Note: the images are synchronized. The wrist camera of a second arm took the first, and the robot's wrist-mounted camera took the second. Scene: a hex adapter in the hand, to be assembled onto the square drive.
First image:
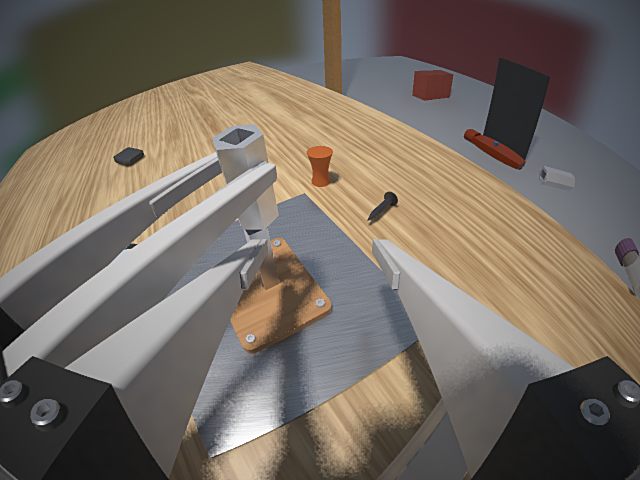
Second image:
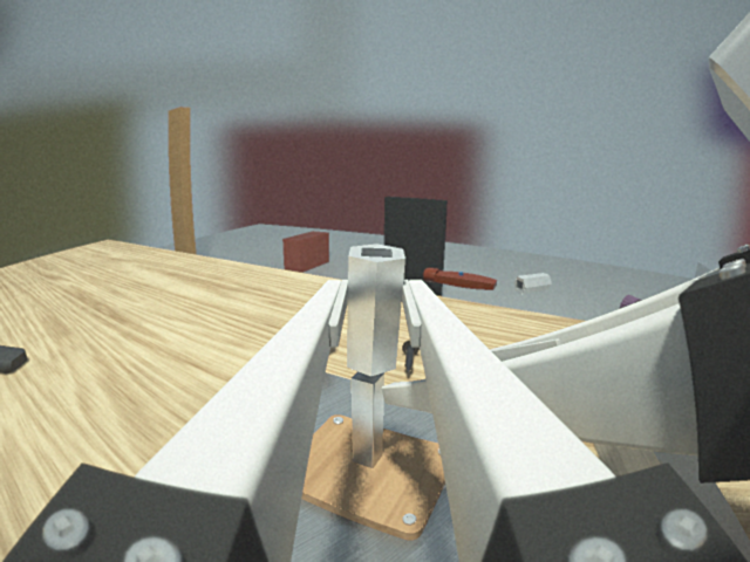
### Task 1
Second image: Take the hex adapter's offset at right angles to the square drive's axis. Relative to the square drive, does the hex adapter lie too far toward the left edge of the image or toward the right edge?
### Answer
It lies too far toward the right edge.

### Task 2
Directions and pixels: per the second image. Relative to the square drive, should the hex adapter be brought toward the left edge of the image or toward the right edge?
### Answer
It should be brought toward the left edge.

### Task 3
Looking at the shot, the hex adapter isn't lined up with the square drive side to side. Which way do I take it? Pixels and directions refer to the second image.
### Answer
Left

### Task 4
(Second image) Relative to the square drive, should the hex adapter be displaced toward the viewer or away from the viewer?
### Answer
Toward the viewer

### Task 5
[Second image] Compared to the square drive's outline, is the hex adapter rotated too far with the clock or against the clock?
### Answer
against

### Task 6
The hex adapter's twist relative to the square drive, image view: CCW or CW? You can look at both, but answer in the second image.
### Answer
CCW

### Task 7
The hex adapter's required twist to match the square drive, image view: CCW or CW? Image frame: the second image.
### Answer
CW

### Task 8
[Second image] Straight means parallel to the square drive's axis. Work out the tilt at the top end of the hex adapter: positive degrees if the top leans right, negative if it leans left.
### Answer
+2.0°

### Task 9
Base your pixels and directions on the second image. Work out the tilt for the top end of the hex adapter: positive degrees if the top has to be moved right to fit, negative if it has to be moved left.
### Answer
-2.0°

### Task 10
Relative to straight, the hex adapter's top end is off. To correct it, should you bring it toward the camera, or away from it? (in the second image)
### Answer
away

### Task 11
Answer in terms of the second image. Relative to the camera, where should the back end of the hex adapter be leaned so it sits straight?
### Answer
Away from the camera

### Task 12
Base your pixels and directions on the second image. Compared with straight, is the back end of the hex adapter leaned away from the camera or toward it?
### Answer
Toward the camera
